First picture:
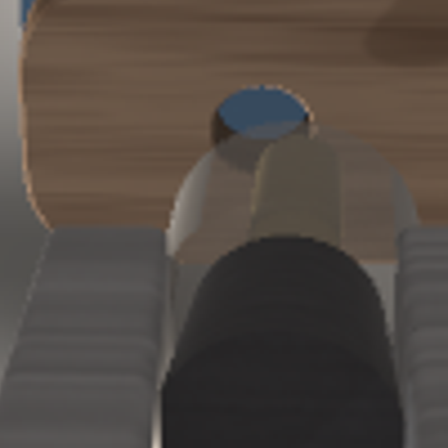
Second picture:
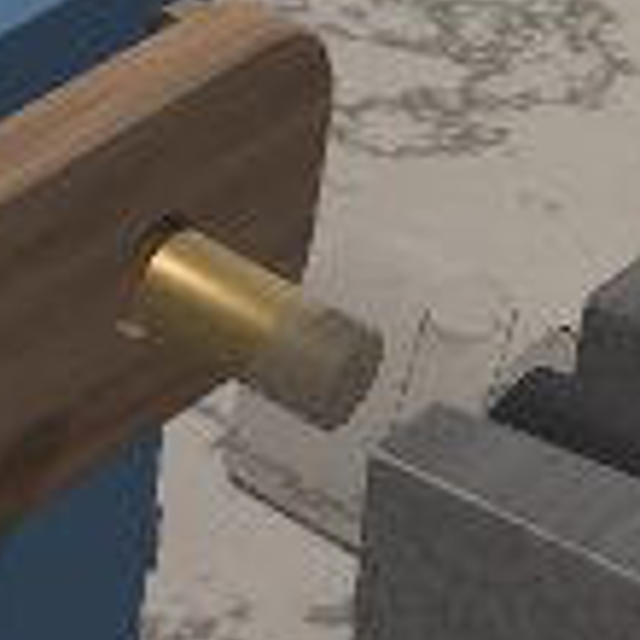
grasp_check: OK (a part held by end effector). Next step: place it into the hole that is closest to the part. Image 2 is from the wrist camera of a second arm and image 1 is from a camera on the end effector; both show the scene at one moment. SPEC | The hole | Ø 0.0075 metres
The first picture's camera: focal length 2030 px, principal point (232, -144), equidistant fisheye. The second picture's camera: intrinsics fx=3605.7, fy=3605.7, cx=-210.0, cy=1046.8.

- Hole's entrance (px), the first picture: (262, 131)
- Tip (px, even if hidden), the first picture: (300, 173)
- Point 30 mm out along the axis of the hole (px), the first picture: (258, 358)
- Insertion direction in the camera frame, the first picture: [0.02, -0.36, 0.93]
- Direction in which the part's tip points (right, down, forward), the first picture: [0.06, -0.25, 0.96]
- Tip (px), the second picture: (164, 278)
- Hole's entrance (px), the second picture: (154, 275)
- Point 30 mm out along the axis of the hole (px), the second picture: (560, 462)
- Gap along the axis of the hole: 2.7 mm
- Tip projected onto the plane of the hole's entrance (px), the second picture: (130, 261)
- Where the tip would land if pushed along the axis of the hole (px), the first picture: (299, 155)

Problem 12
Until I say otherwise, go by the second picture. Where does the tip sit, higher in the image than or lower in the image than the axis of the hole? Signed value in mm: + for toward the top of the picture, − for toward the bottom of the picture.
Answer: +0.1

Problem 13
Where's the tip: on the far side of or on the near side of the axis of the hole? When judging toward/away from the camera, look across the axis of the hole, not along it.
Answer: Near side

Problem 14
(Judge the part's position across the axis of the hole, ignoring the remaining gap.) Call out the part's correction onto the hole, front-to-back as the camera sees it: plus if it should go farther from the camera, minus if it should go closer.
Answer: +3.6 mm

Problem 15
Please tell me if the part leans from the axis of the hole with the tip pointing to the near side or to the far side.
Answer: Near side

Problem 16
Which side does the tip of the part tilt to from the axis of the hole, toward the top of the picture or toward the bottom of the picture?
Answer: Up
